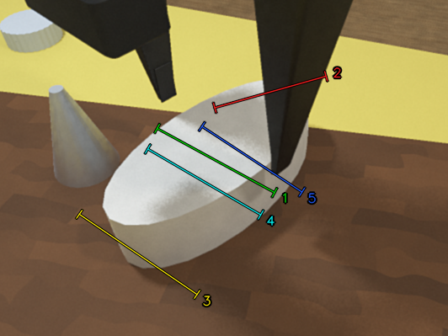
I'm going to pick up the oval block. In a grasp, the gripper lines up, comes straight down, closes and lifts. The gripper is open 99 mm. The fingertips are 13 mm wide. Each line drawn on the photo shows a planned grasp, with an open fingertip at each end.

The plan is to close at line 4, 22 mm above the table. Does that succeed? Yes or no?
Yes
